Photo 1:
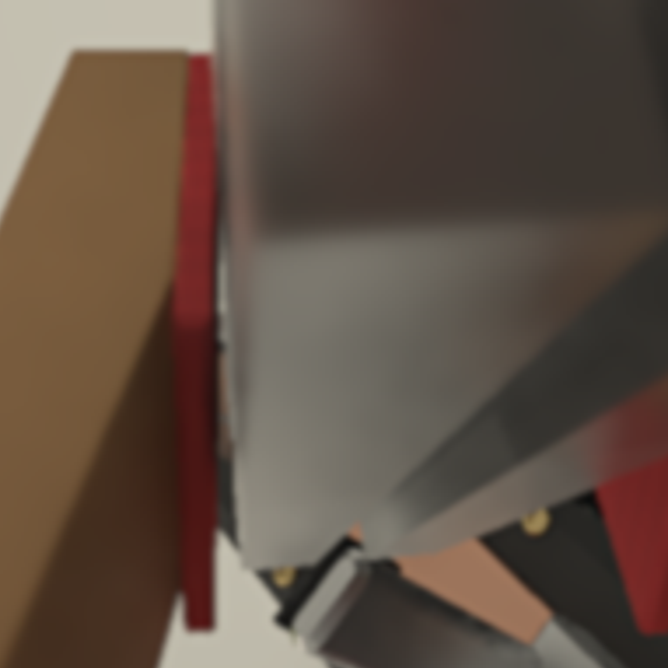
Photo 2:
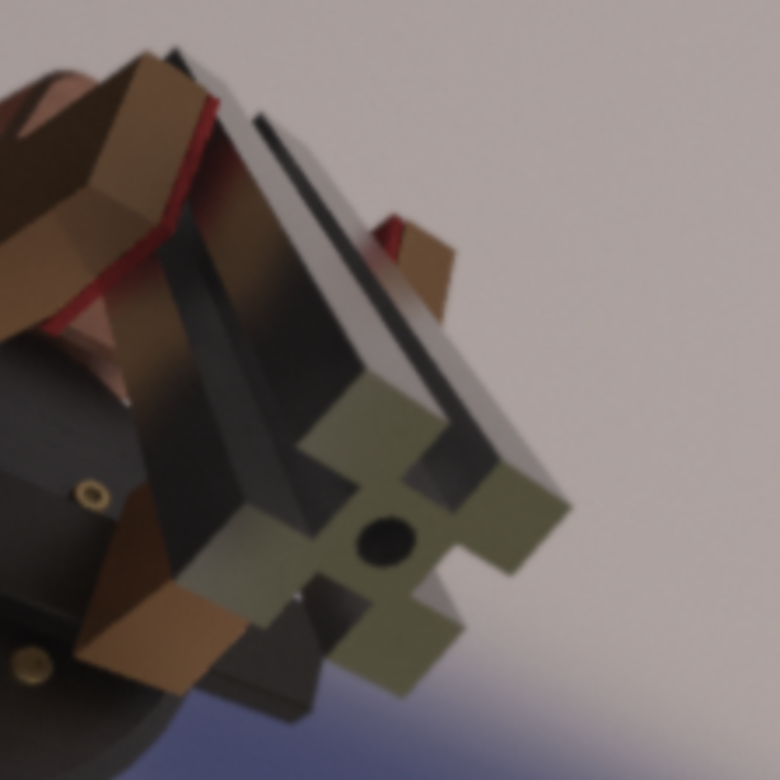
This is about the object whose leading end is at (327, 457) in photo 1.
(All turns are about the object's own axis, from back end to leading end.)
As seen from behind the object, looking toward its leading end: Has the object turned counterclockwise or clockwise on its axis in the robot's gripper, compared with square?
Counterclockwise
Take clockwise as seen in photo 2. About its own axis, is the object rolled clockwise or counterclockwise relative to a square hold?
Clockwise
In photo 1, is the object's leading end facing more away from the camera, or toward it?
Away
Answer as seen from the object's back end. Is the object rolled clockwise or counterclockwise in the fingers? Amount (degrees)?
5 degrees counterclockwise
